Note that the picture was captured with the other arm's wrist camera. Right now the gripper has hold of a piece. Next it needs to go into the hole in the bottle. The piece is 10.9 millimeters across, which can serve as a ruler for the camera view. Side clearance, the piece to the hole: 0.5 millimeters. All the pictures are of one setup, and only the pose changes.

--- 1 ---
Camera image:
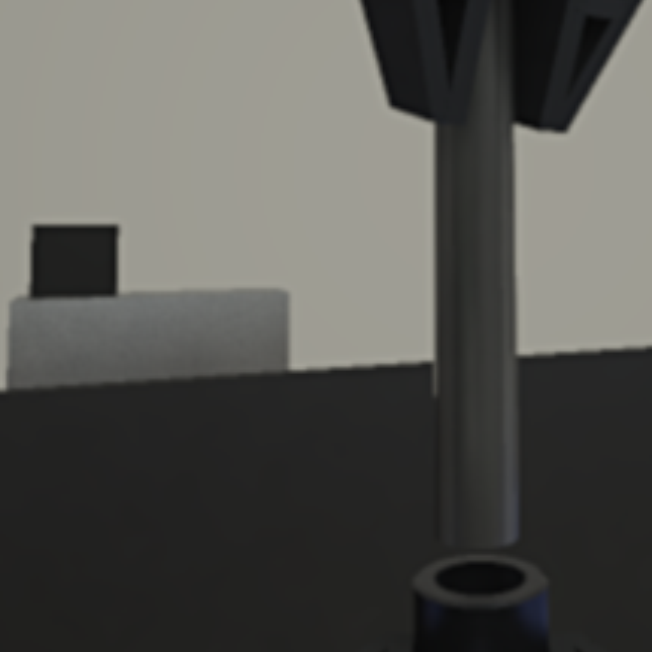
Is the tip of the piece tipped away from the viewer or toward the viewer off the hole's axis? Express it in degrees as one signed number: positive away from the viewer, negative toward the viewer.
0
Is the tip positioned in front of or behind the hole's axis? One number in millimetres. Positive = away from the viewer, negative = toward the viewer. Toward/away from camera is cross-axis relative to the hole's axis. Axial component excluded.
0.2
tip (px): [476, 534]

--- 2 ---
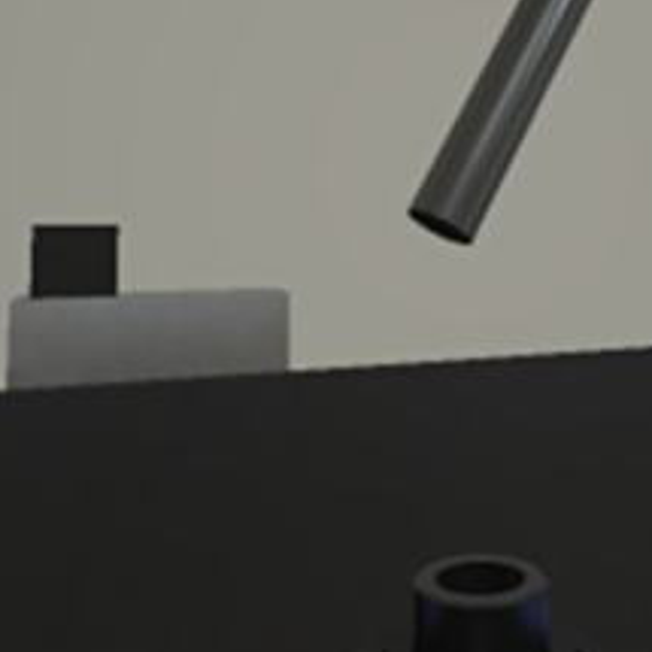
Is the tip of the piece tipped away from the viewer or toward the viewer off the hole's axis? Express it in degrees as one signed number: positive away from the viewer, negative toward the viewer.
-15
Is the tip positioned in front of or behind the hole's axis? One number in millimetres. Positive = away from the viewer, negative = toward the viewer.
13.3
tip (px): [439, 227]

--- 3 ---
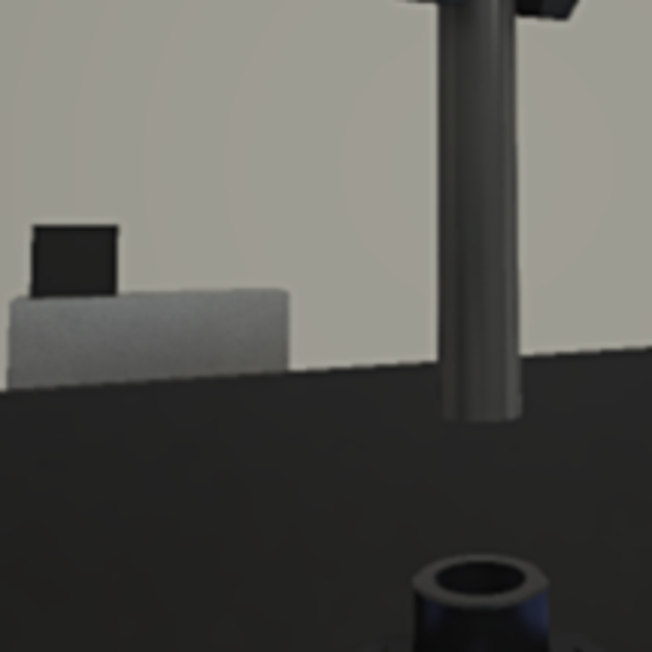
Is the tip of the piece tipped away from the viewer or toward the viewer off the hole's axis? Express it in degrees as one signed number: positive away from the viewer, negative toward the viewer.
0
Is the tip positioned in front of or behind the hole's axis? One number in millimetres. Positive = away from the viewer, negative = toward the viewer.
0.0
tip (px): [479, 413]

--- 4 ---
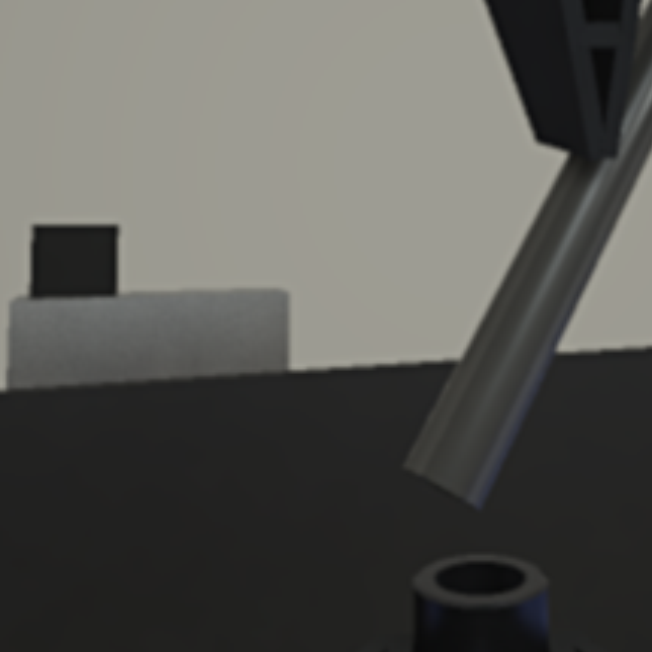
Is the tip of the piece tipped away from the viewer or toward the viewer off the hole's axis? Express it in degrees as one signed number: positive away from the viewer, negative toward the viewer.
-17
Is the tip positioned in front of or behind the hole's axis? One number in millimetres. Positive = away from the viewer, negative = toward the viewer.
-2.0
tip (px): [441, 488]

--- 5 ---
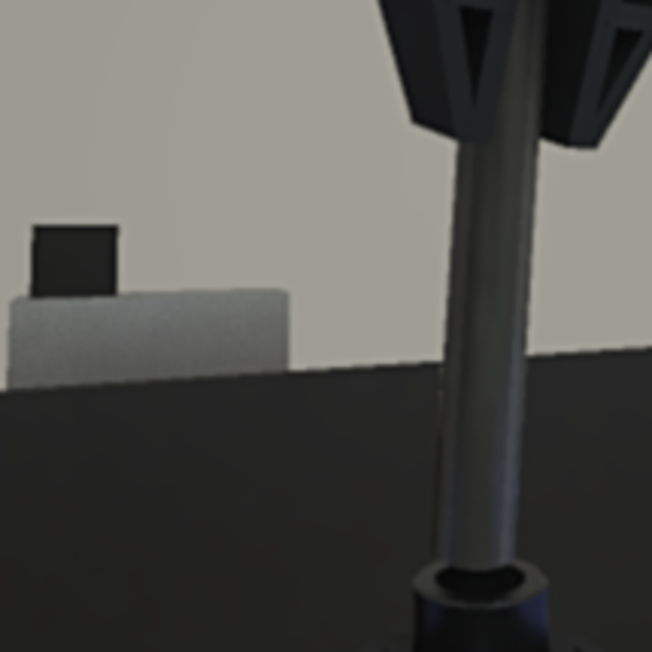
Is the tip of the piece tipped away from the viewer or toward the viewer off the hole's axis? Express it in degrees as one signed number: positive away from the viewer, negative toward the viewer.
6
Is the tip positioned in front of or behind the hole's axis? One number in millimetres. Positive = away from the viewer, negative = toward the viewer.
1.5
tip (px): [472, 550]

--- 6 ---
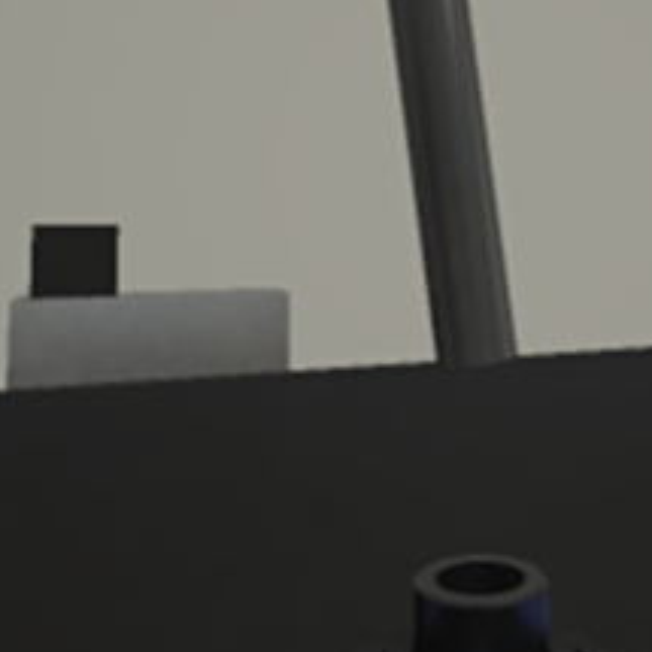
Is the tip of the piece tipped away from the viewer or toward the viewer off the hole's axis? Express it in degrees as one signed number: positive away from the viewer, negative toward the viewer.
4
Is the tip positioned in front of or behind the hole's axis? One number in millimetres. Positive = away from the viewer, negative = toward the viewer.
0.4
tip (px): [477, 357]

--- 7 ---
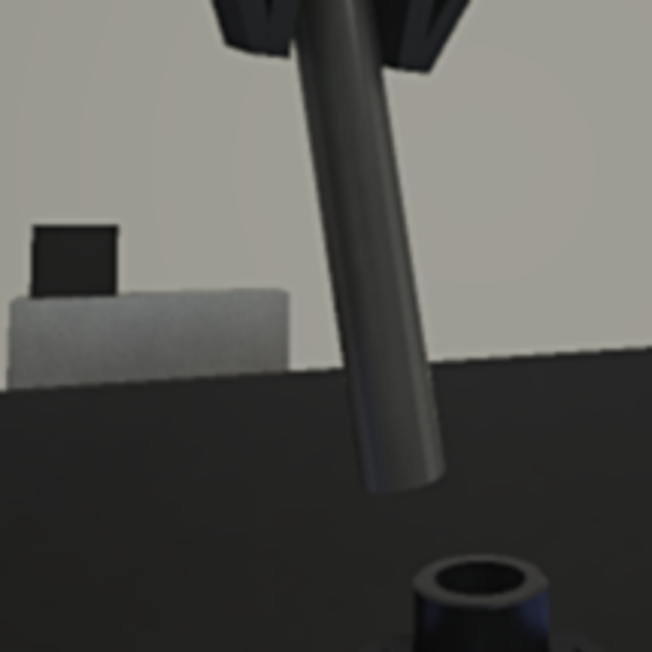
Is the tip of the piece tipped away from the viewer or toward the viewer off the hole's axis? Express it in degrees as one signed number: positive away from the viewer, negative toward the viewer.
4
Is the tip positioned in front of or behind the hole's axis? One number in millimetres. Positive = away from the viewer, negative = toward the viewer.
-0.5
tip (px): [402, 476]
